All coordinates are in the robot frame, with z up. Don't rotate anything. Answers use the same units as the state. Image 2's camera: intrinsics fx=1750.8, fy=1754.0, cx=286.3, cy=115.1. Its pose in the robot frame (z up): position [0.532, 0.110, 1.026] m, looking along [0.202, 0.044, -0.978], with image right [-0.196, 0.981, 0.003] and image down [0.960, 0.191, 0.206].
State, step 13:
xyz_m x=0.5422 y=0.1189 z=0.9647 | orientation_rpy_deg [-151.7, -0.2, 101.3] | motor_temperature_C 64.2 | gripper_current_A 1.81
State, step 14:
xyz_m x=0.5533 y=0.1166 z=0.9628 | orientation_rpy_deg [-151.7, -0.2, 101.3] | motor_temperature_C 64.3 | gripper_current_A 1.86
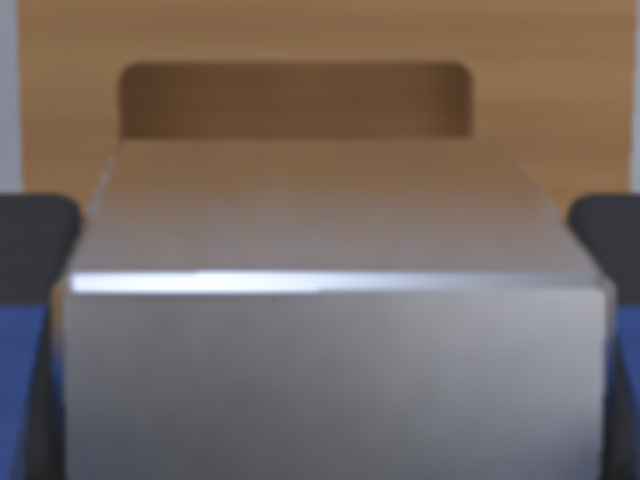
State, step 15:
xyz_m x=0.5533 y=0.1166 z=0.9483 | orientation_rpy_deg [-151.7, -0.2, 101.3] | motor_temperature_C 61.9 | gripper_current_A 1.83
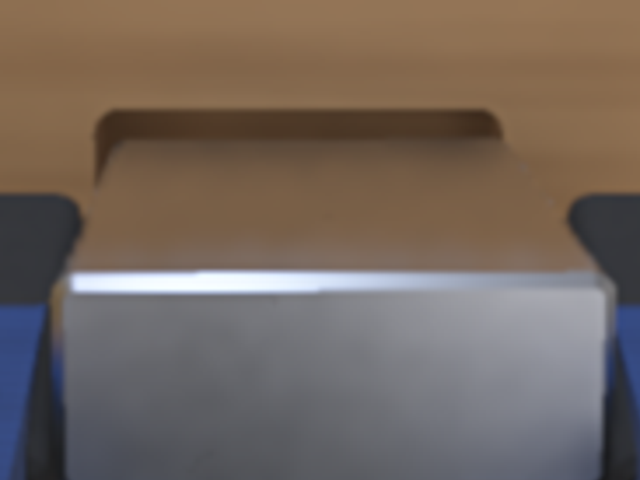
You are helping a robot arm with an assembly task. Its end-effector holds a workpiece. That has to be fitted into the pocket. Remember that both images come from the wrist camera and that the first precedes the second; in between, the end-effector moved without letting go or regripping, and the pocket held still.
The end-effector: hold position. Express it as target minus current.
x=0.0000 y=0.0000 z=0.0000
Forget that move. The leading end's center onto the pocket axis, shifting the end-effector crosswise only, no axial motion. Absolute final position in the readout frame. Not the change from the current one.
x=0.5528 y=0.1158 z=0.9483
